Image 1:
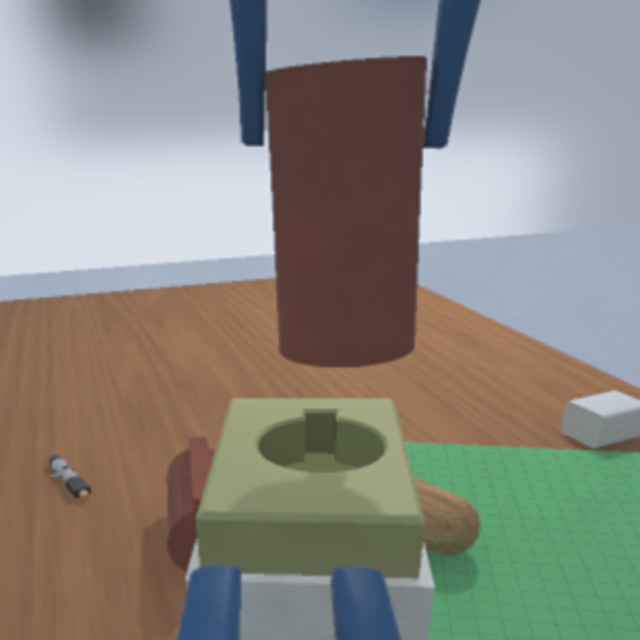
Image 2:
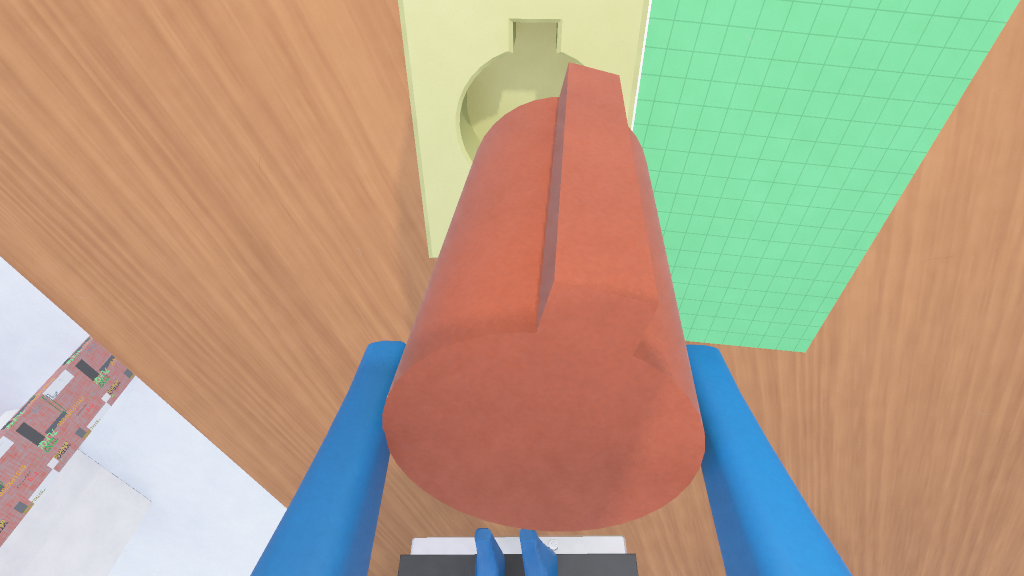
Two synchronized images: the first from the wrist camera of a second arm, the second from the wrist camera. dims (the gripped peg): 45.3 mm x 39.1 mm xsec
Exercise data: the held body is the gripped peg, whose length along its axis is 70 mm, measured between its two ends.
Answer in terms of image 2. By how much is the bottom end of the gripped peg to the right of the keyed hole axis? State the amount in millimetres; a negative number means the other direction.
+7

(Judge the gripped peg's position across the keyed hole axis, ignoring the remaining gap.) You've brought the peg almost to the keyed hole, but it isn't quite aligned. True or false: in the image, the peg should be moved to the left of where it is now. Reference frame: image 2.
True

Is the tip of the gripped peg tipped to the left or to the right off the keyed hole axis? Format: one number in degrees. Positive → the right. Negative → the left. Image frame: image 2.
+3

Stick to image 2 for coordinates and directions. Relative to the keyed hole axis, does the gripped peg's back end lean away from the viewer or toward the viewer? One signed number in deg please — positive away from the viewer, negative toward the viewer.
-1

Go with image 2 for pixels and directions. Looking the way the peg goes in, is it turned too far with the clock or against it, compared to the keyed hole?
With it

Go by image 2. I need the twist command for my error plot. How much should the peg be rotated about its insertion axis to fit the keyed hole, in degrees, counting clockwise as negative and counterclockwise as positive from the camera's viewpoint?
12°
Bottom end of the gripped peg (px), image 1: [346, 346]
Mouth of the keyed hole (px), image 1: [320, 442]
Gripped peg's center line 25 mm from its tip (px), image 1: [345, 256]
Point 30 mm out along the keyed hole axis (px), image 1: [323, 348]
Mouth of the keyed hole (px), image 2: [532, 129]
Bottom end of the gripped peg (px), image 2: [558, 184]
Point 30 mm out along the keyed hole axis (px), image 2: [529, 182]
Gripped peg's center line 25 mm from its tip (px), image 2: [553, 246]
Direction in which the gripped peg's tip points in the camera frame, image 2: [0.10, -0.62, 0.78]
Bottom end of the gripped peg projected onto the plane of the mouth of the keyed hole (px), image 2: [557, 129]
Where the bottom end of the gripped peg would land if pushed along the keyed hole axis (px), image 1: [342, 442]
